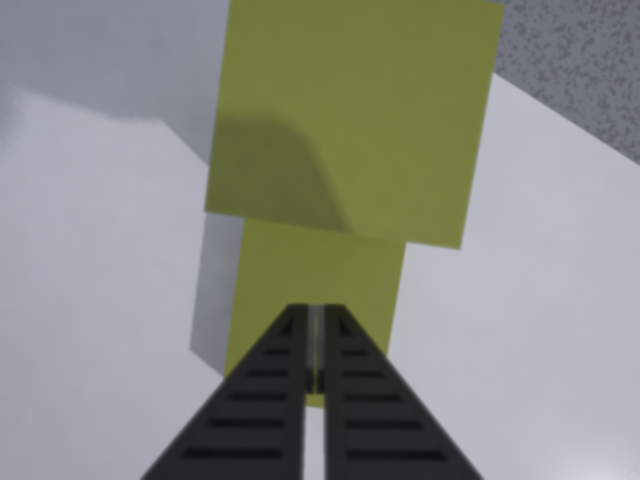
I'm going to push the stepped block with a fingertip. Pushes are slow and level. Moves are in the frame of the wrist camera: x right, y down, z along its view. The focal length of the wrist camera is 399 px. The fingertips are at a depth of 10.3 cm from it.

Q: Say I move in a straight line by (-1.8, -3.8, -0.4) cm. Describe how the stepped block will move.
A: It slides, and turns clockwise by about 15° (seen from above).
